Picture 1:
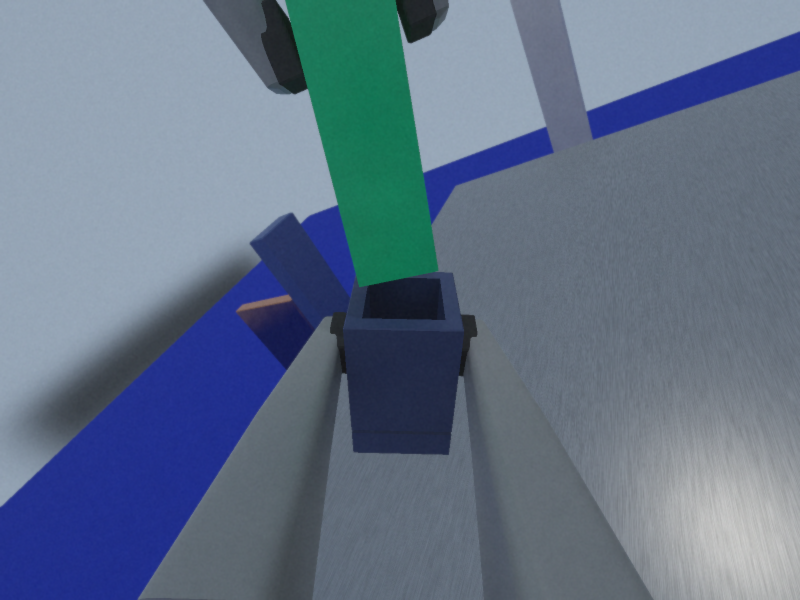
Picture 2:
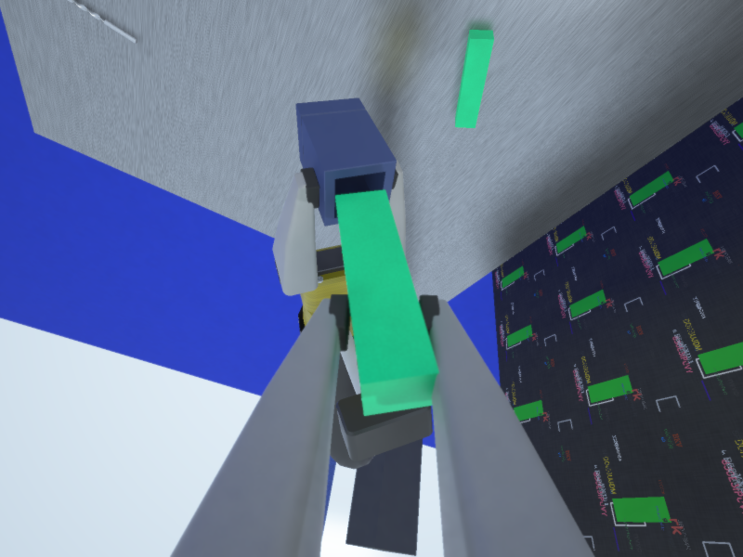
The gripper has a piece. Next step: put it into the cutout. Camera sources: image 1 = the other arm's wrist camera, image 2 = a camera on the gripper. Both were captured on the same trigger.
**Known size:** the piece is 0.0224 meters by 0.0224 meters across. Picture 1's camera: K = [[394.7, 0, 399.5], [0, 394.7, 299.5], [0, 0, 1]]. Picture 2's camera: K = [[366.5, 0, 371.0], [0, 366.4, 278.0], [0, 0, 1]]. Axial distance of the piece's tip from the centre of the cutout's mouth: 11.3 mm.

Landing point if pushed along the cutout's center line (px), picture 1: [396, 296]
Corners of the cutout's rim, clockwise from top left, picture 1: [369, 277], [440, 278], [445, 320], [362, 318]
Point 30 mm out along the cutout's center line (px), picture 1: [405, 205]
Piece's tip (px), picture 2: [361, 212]
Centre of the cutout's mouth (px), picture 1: [404, 296]
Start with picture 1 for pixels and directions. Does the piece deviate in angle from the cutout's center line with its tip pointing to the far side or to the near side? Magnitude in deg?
Near side, 7°
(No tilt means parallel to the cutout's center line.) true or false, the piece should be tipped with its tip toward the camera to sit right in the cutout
false
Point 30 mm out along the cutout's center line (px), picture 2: [380, 241]
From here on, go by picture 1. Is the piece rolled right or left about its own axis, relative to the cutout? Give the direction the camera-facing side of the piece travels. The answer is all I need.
Right
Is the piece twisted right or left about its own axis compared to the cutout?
Right
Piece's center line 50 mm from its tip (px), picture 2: [378, 295]
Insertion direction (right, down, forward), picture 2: [-0.33, -0.78, 0.53]
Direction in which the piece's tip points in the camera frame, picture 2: [-0.14, -0.74, 0.66]
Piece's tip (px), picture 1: [396, 265]
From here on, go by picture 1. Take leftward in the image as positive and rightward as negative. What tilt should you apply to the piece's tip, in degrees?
12°
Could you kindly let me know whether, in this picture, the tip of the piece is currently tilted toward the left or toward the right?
The tip is tilted toward the right.
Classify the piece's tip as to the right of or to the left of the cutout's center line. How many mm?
Left, 2.5 mm
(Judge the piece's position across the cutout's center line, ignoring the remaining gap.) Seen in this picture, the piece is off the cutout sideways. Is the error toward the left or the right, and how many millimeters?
Toward the left, 2.5 mm
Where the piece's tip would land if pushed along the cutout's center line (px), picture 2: [354, 196]
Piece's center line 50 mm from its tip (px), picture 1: [357, 78]
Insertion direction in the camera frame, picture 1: [-0.01, 0.84, 0.54]
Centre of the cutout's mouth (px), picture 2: [359, 195]
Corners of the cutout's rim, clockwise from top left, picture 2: [335, 179], [385, 171], [379, 210], [334, 218]
